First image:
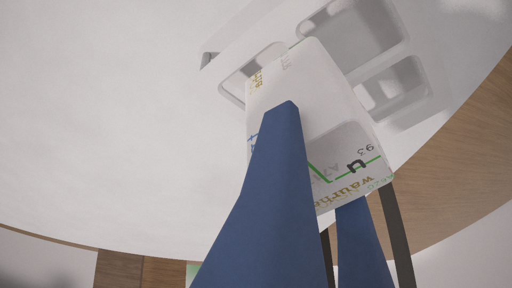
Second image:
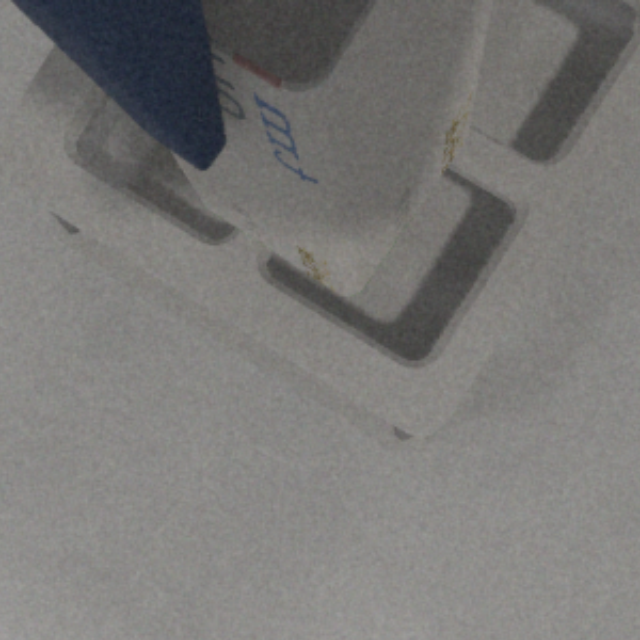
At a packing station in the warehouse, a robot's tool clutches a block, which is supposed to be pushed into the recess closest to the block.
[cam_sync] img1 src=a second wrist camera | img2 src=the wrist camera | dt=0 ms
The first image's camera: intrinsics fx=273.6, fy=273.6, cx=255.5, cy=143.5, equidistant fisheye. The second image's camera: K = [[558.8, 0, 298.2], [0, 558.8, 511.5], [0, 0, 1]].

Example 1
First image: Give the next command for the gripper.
Tilt the block's back end 2 degrees to the left and 7 degrees away from the viewer, pivoting on its leading end. Turn it 3 degrees anticlockwise, as seen from its back end. Move the block 12.7 mm to the left and 7.4 mm away from the viewer. Then guide it straight in.
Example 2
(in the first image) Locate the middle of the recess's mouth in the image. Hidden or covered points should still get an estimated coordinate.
(274, 89)
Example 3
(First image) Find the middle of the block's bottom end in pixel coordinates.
(301, 86)
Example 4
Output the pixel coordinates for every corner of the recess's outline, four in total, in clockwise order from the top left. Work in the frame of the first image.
(218, 88), (279, 41), (327, 90), (269, 125)
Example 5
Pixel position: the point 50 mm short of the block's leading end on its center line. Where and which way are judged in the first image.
(326, 175)
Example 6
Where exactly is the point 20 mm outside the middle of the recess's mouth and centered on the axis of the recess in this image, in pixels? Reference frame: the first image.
(277, 119)
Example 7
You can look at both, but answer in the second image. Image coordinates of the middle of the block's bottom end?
(330, 166)
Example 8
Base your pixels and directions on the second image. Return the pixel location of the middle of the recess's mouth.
(391, 233)
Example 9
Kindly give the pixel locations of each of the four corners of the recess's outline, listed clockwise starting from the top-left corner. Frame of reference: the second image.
(361, 103), (527, 201), (421, 366), (258, 265)
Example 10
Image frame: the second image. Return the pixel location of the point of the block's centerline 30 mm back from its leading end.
(303, 28)
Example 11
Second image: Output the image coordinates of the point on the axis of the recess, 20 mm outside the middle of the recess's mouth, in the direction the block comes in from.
(405, 170)
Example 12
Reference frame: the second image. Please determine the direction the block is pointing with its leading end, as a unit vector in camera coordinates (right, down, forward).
[0.18, 0.00, 0.98]
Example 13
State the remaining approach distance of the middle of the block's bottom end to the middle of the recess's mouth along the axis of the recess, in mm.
9.4 mm
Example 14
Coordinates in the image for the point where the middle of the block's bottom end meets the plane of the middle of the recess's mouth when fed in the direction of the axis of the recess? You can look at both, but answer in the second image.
(330, 195)
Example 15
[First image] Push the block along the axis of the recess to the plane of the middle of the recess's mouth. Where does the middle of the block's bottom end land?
(298, 73)
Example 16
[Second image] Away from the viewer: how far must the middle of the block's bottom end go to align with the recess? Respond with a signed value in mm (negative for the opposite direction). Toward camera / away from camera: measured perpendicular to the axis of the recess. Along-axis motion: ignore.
-6.6
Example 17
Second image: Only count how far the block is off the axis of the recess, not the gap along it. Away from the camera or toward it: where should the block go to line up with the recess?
Toward it
